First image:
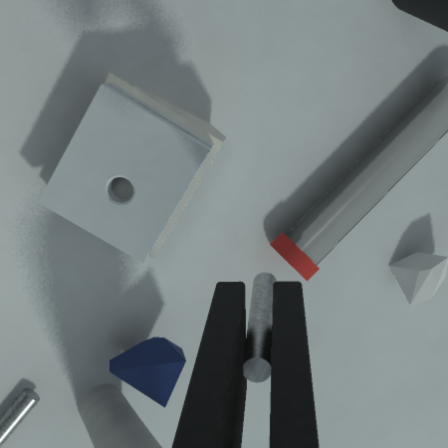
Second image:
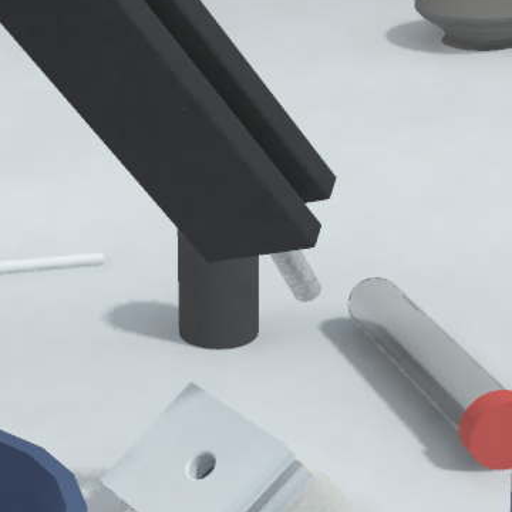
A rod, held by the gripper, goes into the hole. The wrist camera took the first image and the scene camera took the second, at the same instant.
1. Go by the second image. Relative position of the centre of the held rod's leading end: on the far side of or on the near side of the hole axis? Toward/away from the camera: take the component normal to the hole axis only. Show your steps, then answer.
The second image: tip at (307, 290), hole at (200, 465)
The first image: tip at (265, 282), hole at (120, 190)
Let g be the gap along the axis, d the offset away from the second image's camera, and s the offset to the right in the second image
s ≈ 36.2 mm
In the second image it looks 10.3 mm out along the axis: 0.73 g + 0.68 d - 0.05 s = 10.3
In the first image it looks -10.4 mm out along the axis: 0.26 g - 0.96 d - 0.14 s = -10.4
Solving: g = 9.1 mm, d = 8.0 mm
Answer: Far side
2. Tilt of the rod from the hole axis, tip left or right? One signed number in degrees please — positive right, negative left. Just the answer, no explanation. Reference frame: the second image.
-5
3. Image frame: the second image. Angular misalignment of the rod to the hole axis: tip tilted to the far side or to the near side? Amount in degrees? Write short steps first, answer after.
Tip at (307, 290)
10 mm back along its center line: (289, 259)
If it were straight, that would be at (281, 258)
The difference has a component of 5.0 px to the near side
At about 3.56 px/mm, that's 5.0 / 3.56 = 1.4 mm
Its tail end leans asin(1.4 / 10) = 8° that way, so its tip points to the far side
Answer: Far side, 8 deg
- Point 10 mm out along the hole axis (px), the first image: (110, 198)
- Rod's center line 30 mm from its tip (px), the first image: (258, 355)
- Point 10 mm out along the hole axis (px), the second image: (172, 436)
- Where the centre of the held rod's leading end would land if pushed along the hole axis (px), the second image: (331, 319)
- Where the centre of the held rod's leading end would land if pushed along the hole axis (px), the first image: (265, 271)
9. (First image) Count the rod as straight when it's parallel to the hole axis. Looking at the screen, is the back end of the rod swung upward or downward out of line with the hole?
downward
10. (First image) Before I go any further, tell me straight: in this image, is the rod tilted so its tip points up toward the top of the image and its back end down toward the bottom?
Yes
